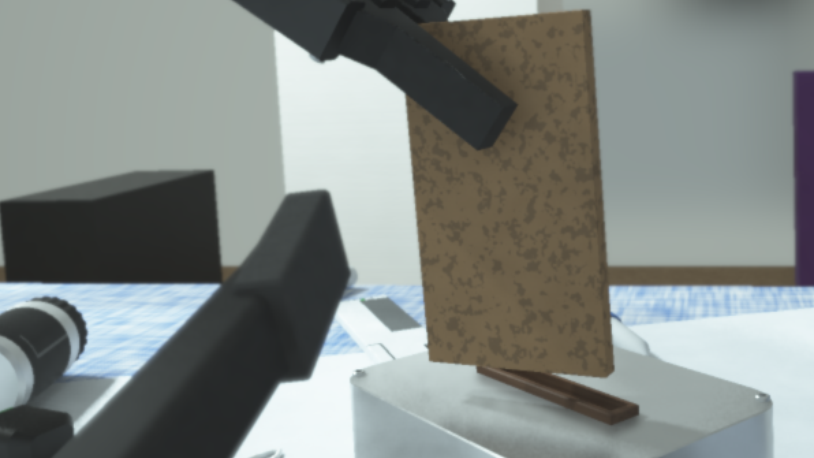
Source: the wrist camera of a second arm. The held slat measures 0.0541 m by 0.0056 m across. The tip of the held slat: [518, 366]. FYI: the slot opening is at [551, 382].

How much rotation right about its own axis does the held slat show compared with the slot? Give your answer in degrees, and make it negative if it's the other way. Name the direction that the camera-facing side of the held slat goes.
25
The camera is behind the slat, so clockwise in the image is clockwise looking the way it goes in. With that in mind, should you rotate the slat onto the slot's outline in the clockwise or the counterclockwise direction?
Rotate it in the clockwise direction.
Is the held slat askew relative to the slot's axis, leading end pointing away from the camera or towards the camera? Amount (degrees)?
Away, 1 deg
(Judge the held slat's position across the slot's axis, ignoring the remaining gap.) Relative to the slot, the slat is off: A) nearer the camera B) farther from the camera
A
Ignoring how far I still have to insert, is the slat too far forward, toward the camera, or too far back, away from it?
It's too far forward.
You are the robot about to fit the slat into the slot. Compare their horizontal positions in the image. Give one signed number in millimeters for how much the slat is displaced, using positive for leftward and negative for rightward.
+9 mm
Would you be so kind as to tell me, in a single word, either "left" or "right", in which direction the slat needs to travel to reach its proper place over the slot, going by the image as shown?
right
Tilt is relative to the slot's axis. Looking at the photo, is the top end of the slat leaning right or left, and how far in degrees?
Left, 2°
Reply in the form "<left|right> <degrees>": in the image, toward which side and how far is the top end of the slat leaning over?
left 2
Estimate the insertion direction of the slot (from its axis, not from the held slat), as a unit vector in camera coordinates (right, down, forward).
[0.04, 0.99, 0.11]
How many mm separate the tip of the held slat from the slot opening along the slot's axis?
7 mm
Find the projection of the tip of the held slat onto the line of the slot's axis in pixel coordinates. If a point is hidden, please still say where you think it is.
[550, 356]
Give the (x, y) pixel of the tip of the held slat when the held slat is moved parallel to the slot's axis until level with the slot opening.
[519, 392]
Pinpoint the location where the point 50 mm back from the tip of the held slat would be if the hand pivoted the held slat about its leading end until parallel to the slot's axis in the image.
[510, 185]
